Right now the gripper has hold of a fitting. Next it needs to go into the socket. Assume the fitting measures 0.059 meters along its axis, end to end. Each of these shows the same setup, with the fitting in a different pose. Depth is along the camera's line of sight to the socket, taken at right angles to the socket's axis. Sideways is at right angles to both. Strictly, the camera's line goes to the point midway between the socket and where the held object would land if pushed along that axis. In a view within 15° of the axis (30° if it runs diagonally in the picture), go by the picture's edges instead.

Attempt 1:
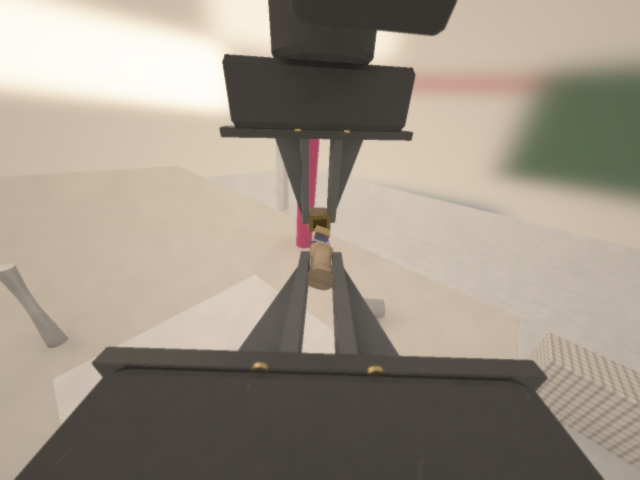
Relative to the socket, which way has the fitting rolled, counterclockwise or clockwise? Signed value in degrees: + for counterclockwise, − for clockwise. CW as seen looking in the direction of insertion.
-20
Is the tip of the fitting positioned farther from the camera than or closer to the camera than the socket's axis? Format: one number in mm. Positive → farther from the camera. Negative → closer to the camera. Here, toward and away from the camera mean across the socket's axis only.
-1.1
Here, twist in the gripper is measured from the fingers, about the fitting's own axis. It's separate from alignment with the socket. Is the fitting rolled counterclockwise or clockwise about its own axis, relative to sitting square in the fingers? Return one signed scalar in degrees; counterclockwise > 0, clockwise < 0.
-20
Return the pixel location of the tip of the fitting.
x=321, y=230
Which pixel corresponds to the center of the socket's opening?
x=320, y=223

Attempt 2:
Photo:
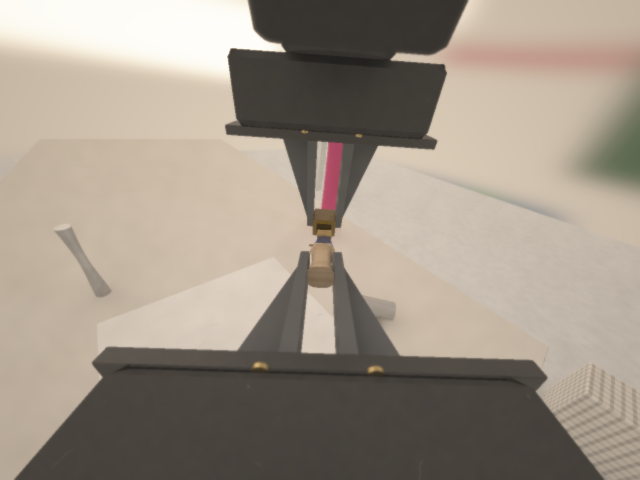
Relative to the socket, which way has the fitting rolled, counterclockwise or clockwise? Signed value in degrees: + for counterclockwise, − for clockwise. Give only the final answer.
2
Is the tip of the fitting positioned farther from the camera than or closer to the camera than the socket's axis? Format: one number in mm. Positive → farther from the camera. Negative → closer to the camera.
-0.2
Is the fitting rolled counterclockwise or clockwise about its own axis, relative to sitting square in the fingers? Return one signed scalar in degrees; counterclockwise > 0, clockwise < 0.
0
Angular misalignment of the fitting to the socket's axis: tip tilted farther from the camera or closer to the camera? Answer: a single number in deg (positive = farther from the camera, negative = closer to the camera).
5
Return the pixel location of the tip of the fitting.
x=324, y=233
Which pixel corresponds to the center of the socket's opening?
x=323, y=228

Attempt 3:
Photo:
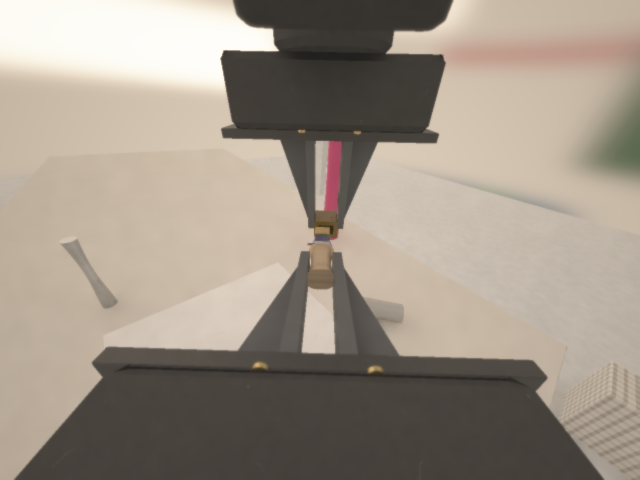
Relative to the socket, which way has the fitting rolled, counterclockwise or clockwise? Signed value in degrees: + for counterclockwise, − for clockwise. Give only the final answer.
0
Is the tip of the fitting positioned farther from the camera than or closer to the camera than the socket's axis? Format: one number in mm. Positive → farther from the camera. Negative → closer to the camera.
-1.6
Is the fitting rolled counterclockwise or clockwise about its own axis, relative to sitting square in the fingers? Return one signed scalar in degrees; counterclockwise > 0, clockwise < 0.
0
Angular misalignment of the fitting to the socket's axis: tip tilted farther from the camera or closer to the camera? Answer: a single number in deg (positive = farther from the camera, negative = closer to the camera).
0
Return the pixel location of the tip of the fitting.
x=322, y=230
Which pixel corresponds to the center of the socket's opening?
x=325, y=229

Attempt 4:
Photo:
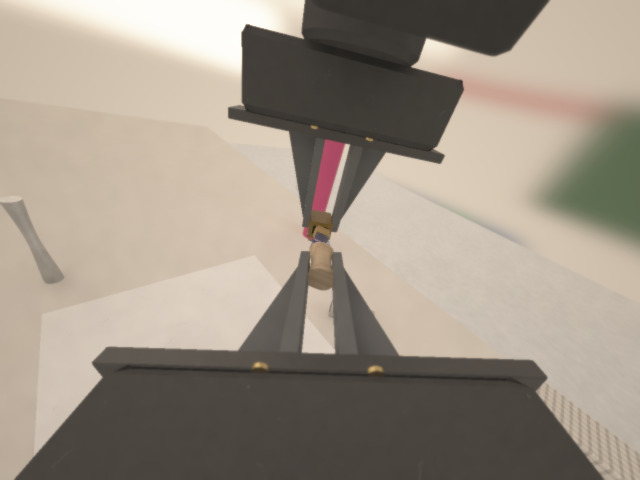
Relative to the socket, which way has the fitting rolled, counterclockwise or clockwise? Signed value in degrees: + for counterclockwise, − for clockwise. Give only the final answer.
-15
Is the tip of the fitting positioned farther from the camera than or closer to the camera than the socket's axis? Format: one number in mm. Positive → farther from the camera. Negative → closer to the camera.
-0.9
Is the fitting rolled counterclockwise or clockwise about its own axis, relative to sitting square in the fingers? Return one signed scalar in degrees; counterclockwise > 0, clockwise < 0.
-25
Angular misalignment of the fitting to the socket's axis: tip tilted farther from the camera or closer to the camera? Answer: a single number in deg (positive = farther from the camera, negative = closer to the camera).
0
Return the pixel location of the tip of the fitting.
x=321, y=230
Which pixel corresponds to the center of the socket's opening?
x=319, y=231

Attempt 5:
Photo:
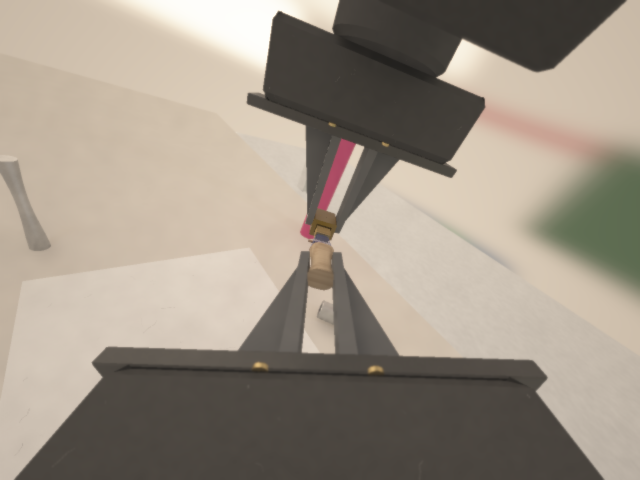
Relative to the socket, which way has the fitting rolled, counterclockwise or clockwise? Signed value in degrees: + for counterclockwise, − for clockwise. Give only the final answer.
0
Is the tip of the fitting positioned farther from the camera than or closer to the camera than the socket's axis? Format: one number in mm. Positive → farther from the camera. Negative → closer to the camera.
0.4
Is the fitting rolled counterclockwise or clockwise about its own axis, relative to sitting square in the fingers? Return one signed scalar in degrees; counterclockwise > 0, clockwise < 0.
-17
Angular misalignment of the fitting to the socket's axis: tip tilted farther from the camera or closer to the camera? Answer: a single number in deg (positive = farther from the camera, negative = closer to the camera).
0
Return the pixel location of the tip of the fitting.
x=322, y=230
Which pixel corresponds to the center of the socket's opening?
x=322, y=230

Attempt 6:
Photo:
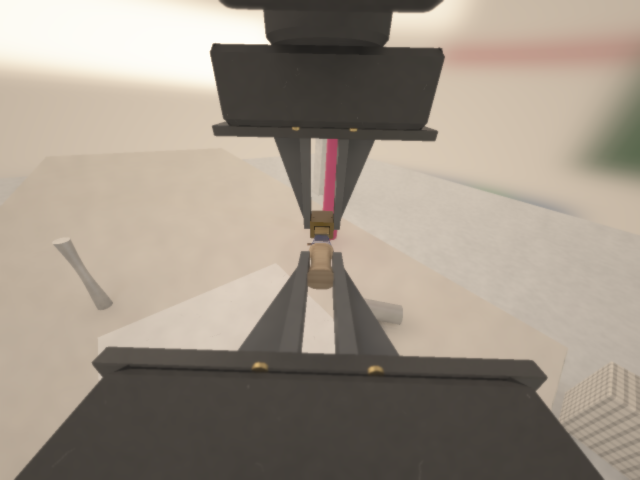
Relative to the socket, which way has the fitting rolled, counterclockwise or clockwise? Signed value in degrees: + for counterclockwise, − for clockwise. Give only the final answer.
0
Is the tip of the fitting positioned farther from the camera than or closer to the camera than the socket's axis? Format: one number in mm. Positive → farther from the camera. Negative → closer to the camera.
0.0
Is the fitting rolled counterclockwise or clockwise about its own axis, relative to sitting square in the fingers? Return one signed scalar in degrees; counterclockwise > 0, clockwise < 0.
0
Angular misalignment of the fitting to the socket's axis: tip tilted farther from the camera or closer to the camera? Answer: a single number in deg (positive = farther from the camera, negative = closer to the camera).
0
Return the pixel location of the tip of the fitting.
x=321, y=230
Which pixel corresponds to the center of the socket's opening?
x=321, y=230
